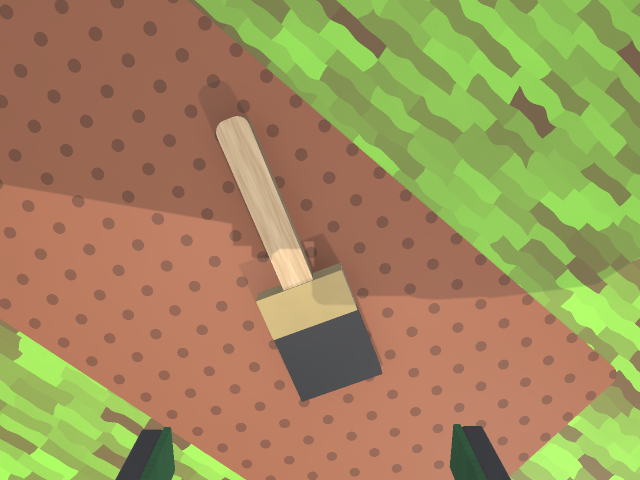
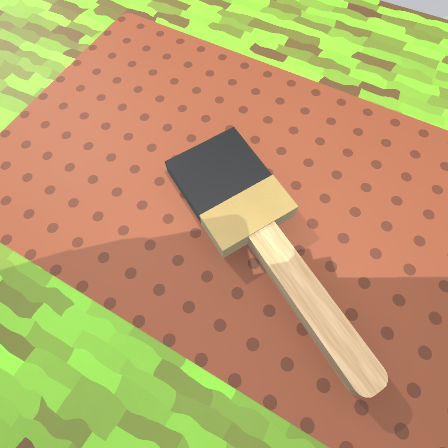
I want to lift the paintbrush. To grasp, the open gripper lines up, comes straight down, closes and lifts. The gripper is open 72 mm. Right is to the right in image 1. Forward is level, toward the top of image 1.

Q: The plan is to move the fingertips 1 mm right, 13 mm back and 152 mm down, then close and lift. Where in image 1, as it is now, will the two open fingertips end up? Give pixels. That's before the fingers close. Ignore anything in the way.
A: (252, 286) and (376, 285)

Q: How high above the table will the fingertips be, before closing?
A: 6 mm

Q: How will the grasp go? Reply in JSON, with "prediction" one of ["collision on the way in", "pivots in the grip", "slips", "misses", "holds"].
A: {"prediction": "holds"}

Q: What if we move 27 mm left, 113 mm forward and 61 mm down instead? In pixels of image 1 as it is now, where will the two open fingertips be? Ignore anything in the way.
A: (112, 16) and (337, 17)

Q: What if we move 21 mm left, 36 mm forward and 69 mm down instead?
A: (161, 243) and (350, 242)

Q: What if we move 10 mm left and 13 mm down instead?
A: (150, 416) and (401, 413)

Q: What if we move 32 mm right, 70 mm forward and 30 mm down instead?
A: (296, 164) and (548, 163)

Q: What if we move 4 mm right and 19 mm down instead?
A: (206, 404) and (447, 402)

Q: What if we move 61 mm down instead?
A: (218, 339) and (405, 337)

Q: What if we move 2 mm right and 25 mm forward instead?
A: (175, 362) and (468, 360)
